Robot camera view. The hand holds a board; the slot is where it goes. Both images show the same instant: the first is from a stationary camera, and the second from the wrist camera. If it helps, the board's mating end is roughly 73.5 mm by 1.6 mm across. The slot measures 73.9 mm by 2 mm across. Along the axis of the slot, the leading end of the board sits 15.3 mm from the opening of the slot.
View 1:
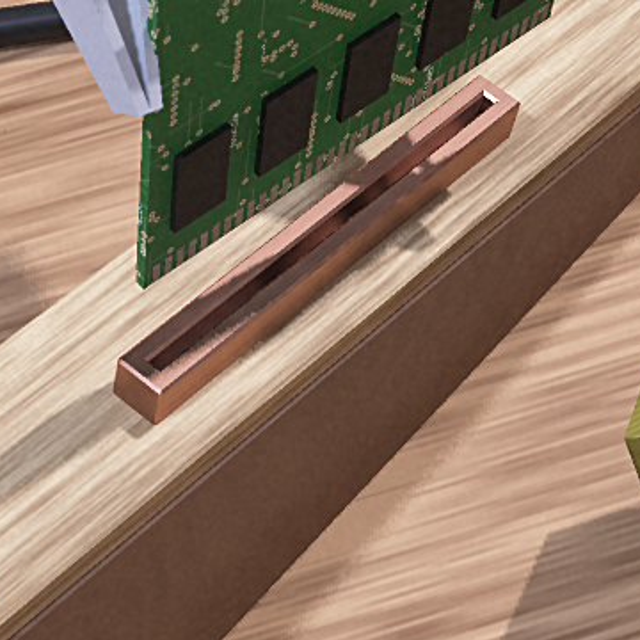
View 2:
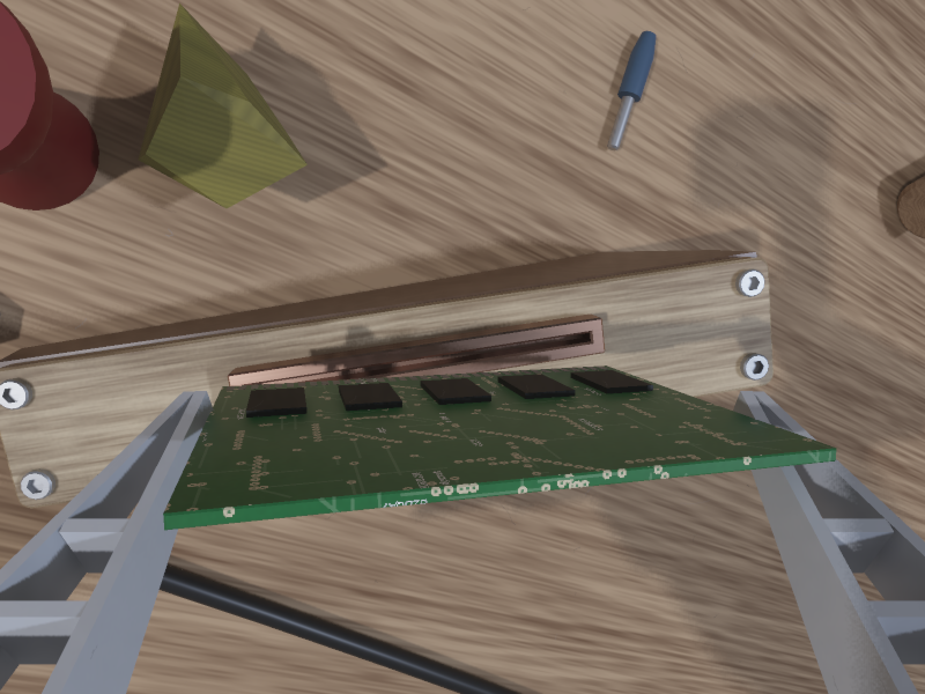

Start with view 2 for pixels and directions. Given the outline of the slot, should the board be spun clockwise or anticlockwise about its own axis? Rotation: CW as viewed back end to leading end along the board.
Anticlockwise
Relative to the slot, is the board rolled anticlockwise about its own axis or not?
No
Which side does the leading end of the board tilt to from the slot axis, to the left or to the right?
Left
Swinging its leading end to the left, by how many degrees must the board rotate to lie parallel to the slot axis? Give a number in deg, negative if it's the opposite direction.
-7
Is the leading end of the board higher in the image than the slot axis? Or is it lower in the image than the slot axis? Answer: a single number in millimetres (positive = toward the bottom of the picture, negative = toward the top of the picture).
0.0
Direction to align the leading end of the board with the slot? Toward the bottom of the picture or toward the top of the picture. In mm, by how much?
0.0 mm
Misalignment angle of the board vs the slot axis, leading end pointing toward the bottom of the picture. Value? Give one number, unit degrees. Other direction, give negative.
1
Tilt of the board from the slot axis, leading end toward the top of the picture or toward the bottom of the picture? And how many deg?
Down, 1°
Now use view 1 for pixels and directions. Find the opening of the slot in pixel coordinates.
[331, 222]
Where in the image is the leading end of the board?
[351, 144]
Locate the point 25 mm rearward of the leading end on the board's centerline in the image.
[372, 18]
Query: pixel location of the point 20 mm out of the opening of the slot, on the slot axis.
[358, 119]
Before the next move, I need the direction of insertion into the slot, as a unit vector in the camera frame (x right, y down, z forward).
[-0.15, 0.57, 0.81]
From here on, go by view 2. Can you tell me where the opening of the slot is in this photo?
[422, 363]
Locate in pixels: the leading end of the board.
[428, 379]
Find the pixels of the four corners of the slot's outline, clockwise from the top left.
[249, 385], [585, 333], [586, 342], [251, 394]
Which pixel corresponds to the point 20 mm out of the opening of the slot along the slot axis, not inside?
[430, 384]
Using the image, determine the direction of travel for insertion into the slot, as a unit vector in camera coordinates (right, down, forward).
[-0.13, -0.17, 0.98]
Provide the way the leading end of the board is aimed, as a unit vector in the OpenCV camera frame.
[-0.25, -0.14, 0.96]
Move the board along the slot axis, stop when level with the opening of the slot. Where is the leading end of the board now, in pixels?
[422, 363]
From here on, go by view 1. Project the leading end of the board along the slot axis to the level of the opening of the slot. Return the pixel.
[331, 222]
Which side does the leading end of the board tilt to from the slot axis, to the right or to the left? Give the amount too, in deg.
Right, 3°
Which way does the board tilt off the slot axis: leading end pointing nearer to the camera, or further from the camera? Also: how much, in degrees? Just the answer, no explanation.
Further, 7°
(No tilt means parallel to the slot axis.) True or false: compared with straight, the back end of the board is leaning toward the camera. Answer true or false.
true
